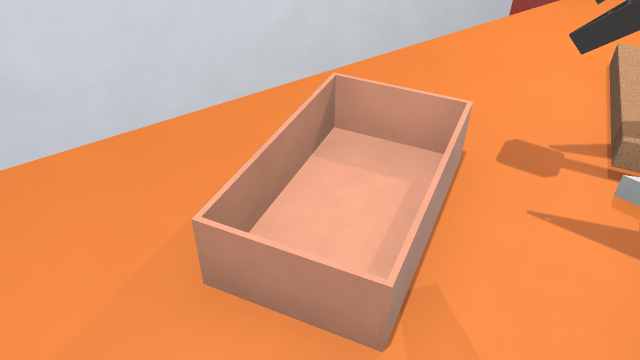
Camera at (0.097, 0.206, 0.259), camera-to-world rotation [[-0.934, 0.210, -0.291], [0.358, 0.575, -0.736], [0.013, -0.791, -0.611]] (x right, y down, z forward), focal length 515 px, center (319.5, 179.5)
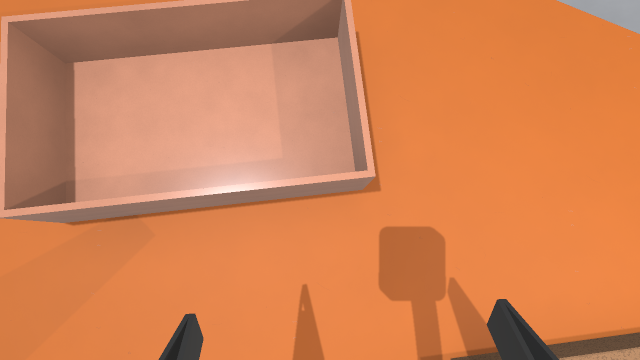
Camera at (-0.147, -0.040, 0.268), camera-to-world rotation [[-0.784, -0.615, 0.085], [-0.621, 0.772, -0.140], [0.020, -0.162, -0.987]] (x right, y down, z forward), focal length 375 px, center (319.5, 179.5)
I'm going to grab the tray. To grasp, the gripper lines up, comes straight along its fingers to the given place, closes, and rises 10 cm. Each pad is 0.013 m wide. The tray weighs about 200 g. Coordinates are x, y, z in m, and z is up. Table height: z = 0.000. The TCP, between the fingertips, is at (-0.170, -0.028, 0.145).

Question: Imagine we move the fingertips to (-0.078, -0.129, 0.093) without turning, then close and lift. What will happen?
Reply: The fingers miss it, and close on air.
